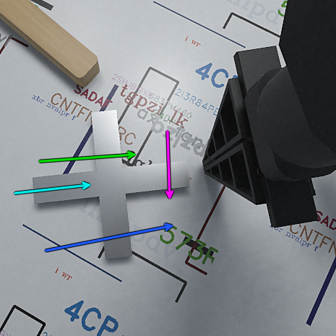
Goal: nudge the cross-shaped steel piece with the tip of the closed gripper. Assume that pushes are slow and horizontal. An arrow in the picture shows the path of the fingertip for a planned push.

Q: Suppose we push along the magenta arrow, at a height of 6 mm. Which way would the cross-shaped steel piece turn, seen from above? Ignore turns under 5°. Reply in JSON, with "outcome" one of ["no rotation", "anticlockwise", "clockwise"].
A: {"outcome": "clockwise"}
